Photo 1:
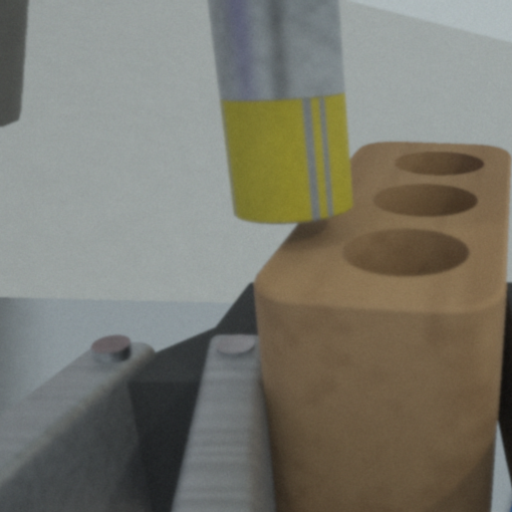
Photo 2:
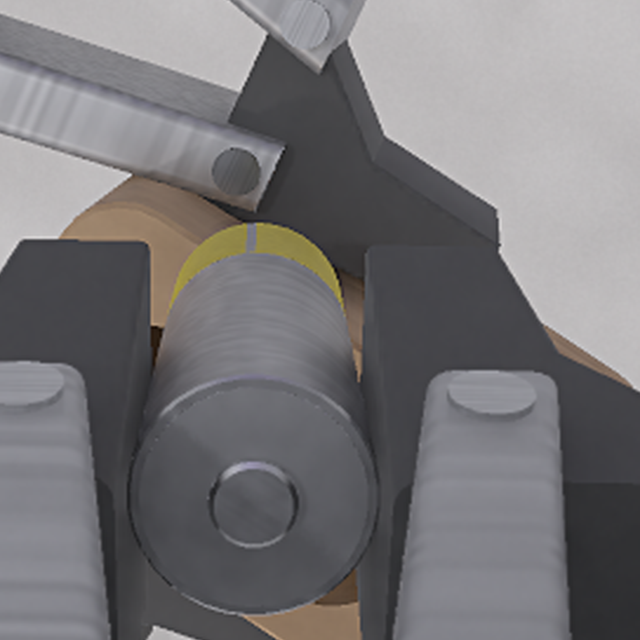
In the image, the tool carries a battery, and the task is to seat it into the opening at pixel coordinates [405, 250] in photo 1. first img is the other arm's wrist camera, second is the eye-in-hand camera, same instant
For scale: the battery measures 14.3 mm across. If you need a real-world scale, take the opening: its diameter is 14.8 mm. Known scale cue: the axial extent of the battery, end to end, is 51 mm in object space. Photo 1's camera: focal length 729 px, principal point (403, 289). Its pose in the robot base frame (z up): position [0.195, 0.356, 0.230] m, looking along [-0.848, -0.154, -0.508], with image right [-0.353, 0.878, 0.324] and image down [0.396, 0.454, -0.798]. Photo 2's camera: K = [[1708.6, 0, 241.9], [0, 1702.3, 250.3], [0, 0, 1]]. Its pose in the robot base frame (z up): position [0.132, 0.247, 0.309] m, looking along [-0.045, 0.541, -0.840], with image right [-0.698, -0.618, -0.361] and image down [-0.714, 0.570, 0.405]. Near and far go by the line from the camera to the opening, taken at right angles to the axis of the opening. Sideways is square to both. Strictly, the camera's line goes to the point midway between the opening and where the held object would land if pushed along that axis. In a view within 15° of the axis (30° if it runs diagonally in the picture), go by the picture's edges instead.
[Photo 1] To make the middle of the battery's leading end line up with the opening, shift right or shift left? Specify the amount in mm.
Right, 13.0 mm
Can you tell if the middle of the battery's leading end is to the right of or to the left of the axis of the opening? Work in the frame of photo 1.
Left
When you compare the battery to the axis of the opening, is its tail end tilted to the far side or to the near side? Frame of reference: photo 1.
Far side
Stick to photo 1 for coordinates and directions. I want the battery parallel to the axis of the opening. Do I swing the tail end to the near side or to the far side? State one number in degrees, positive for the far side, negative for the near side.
-6
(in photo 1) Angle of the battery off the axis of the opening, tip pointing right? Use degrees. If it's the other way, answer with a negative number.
+2
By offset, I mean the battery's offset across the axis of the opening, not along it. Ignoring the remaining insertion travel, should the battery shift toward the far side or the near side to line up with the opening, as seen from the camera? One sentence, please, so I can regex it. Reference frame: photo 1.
It should shift toward the near side.
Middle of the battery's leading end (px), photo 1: (294, 211)
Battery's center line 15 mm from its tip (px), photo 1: (281, 82)
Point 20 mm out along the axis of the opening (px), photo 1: (406, 73)
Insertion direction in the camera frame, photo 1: [0.00, 0.91, 0.42]
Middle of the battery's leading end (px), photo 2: (257, 305)
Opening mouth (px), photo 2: (145, 406)
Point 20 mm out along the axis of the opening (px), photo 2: (98, 476)
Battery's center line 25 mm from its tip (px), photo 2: (255, 382)
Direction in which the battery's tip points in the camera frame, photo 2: [0.01, -0.19, 0.98]
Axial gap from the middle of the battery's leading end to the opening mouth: 3.0 mm
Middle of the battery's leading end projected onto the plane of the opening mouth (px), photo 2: (261, 297)
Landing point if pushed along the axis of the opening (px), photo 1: (295, 234)
